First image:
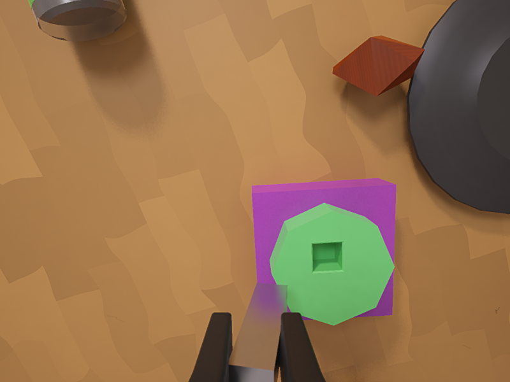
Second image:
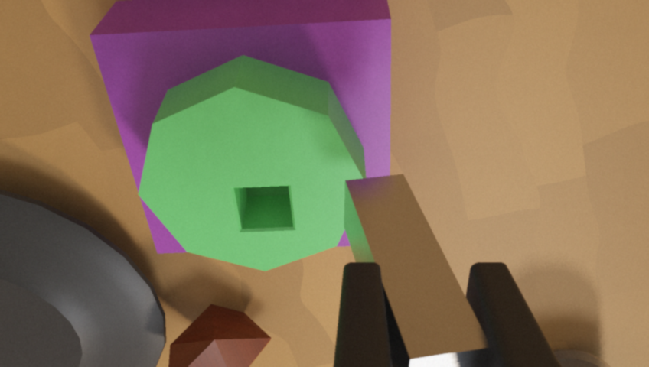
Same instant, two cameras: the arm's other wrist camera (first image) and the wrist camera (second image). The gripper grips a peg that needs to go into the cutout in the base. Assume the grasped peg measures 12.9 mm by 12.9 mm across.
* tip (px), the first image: [272, 297]
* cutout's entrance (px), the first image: [327, 257]
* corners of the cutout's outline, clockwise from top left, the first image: [312, 244], [342, 242], [342, 270], [313, 272]
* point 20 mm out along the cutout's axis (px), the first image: [340, 277]
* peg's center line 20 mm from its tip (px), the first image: [264, 327]
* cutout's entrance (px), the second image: [264, 209]
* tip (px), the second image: [373, 200]
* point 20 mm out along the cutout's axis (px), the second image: [256, 266]
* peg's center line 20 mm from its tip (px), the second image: [398, 262]
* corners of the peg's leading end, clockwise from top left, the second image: [345, 180], [403, 173], [399, 219], [343, 226]
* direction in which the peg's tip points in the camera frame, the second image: [-0.18, -0.58, 0.79]
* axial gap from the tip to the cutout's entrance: 12.3 mm
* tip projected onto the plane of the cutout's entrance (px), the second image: [370, 168]
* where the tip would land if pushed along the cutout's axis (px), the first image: [270, 284]
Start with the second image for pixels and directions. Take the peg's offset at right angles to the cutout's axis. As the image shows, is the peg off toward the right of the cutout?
Yes
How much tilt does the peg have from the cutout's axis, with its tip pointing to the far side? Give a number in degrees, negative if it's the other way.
1.4
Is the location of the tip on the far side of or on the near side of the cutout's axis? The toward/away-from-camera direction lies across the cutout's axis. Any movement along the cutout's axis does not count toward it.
near side
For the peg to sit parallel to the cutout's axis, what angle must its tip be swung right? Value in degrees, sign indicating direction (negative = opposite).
11.0
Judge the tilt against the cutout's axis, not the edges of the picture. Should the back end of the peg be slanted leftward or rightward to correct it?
It should be slanted leftward.
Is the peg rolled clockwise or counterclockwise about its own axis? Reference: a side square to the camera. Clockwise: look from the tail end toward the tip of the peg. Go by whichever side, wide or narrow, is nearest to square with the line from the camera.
clockwise
